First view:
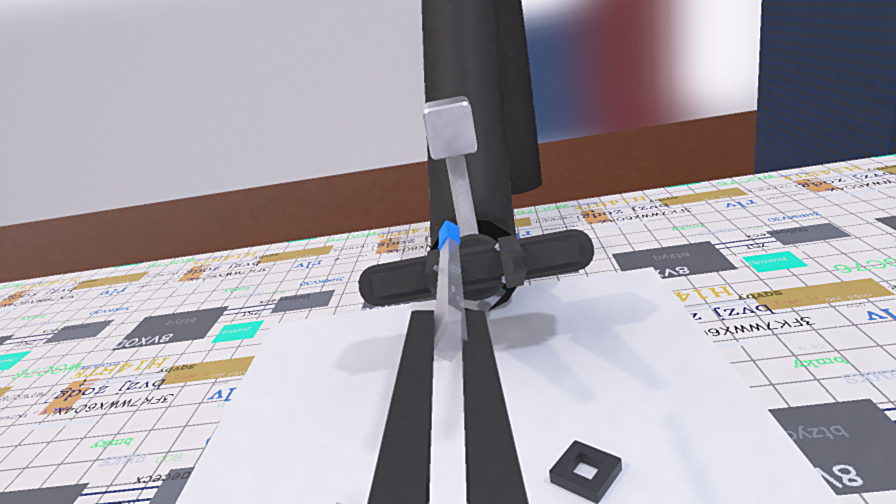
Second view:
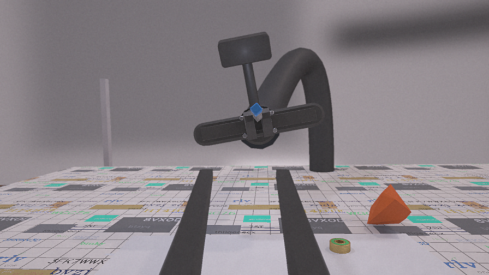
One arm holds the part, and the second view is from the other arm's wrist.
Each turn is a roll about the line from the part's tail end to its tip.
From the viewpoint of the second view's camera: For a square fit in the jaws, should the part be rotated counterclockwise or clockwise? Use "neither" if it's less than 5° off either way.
clockwise
